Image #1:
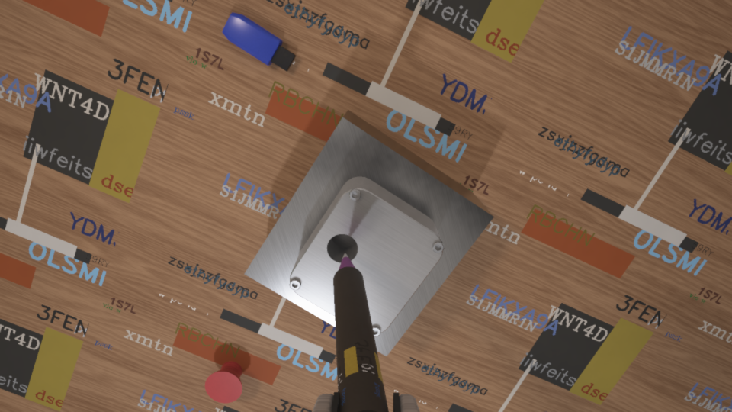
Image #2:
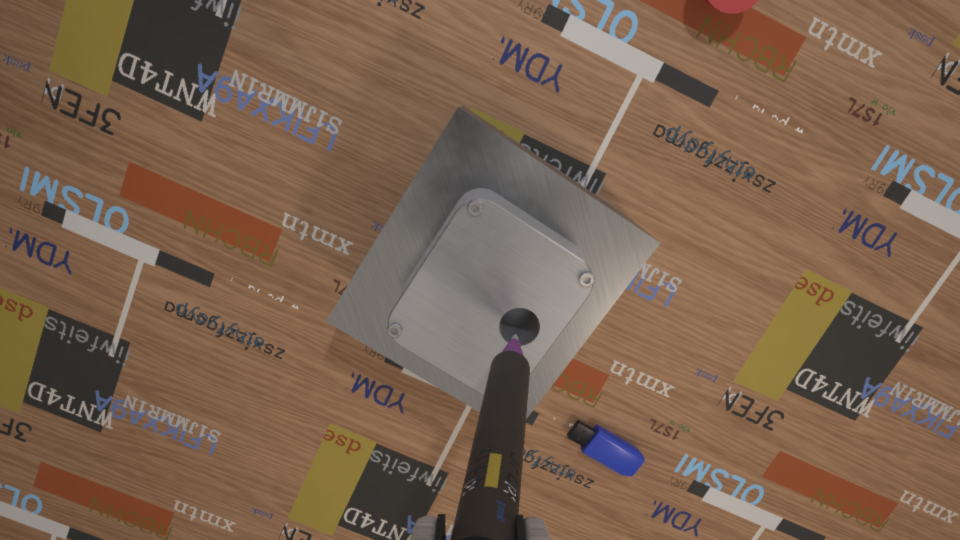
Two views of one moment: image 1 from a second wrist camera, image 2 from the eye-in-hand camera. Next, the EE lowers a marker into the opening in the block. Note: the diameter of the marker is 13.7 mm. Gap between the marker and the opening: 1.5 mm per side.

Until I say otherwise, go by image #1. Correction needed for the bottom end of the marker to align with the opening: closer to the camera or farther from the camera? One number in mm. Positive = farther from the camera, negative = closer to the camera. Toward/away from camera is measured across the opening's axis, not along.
0.5
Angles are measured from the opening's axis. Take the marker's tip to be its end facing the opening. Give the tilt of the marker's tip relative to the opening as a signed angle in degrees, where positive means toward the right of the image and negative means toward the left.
-6°
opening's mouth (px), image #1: x=342, y=248
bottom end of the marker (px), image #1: x=345, y=254
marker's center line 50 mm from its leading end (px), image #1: x=350, y=301
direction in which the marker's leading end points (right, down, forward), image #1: [-0.09, -0.28, 0.96]
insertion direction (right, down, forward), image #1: [0.01, -0.28, 0.96]
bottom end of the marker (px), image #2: x=515, y=335
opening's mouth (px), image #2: x=519, y=327
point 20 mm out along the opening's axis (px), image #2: x=522, y=346
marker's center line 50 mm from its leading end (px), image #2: x=506, y=395
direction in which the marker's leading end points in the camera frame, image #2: [0.12, -0.27, 0.96]
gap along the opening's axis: 9.0 mm
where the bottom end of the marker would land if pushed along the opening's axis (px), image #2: x=514, y=327
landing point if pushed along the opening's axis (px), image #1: x=346, y=248
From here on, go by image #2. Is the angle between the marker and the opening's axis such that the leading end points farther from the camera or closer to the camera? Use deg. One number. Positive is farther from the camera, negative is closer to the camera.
1
